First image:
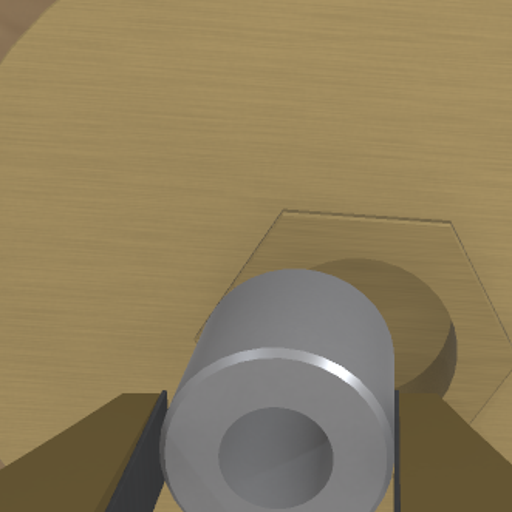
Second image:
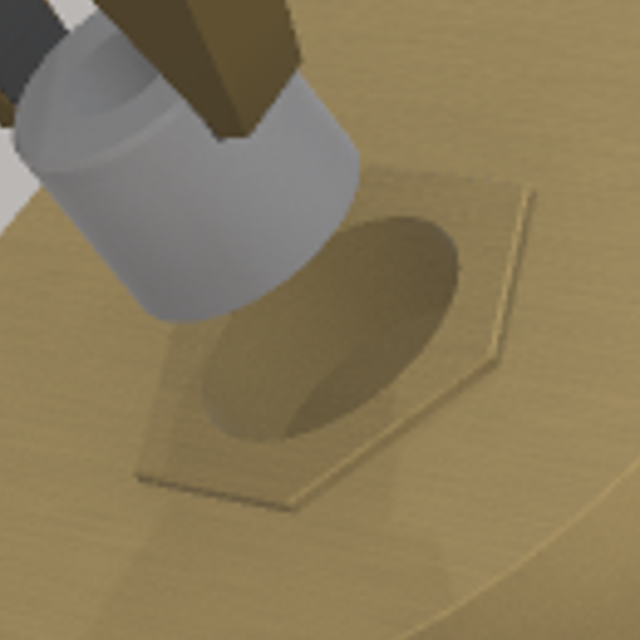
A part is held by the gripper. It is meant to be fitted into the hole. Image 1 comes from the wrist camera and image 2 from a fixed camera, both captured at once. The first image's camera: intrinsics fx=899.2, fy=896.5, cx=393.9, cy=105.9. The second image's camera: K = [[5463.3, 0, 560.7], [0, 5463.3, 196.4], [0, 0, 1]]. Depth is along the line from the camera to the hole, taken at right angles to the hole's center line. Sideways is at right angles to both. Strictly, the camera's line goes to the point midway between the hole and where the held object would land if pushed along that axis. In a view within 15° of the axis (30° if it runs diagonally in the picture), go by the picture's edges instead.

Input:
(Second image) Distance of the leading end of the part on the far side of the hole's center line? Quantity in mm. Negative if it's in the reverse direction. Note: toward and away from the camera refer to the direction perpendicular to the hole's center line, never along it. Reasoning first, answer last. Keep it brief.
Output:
The second image: leading end at (245, 223), hole at (329, 327)
The first image: leading end at (297, 359), hole at (357, 352)
Let g be the gap along the axis, d the offset away from the second image's camera, and s the offset to the right in the second image
s ≈ -0.1 mm
In the second image it looks 14.3 mm out along the axis: 0.85 g + 0.53 d = 14.3
In the first image it looks -8.7 mm across the axis (right is positive): -0.9 d + 0.43 s = -8.7
Solving: g = 10.8 mm, d = 9.6 mm
=> +9.6

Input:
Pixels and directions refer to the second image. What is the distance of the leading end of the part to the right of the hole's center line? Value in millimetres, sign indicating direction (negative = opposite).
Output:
-0.1
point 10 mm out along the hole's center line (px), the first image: (354, 385)
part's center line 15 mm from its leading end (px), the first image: (284, 416)
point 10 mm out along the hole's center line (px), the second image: (279, 264)
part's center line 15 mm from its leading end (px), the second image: (169, 126)
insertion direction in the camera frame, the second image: [0.50, 0.68, 0.54]
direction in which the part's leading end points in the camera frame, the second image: [0.50, 0.68, 0.54]
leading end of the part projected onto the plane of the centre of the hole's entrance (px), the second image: (299, 291)
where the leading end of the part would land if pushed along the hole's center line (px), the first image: (304, 325)
